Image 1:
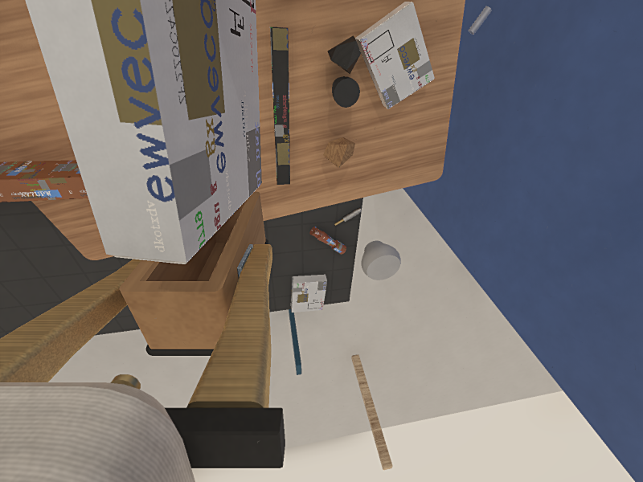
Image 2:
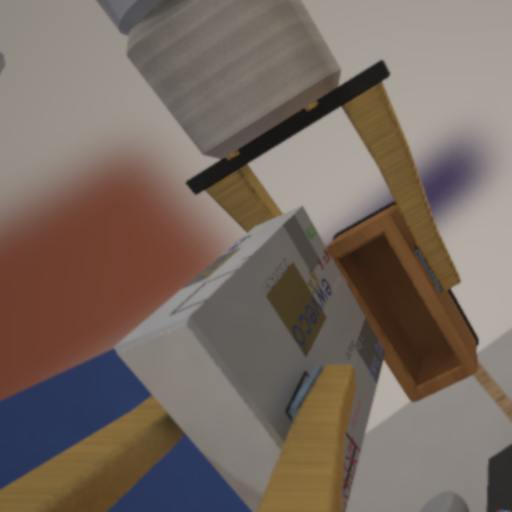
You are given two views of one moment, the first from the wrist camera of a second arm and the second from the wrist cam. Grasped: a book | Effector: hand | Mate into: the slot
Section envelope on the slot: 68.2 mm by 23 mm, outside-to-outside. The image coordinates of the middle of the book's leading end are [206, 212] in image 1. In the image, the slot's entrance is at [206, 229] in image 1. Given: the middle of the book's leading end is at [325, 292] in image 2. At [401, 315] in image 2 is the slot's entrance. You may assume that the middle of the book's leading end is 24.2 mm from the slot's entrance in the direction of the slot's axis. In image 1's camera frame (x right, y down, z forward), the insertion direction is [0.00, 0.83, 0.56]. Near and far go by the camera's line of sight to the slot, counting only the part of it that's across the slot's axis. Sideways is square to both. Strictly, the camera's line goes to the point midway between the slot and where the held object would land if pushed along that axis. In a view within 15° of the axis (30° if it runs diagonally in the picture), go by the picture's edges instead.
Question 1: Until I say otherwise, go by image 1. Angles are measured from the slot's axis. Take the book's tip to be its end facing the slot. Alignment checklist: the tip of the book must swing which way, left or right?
right
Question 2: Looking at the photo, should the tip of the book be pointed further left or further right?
It should be pointed further right.
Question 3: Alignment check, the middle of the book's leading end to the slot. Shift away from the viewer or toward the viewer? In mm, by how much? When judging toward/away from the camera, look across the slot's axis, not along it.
32 mm away
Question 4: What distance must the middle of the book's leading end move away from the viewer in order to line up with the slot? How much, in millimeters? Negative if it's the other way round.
32
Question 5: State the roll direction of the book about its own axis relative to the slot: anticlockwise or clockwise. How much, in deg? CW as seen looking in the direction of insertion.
6 degrees clockwise
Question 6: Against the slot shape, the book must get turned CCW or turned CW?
CCW
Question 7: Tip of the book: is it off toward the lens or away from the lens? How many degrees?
Toward the lens, 5°
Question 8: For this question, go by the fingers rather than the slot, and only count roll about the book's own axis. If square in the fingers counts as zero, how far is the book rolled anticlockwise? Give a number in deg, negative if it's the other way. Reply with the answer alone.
22
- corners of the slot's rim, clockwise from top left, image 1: [205, 196], [246, 196], [207, 278], [144, 278]
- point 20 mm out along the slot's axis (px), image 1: [195, 188]
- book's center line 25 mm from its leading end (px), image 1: [196, 133]
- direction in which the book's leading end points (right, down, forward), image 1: [-0.06, 0.88, 0.46]
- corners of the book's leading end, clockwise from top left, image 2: [259, 225], [301, 206], [383, 350], [344, 364]
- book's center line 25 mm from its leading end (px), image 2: [308, 322]
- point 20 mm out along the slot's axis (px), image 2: [395, 331]
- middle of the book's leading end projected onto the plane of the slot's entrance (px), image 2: [339, 275]
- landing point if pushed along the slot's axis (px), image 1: [220, 268]
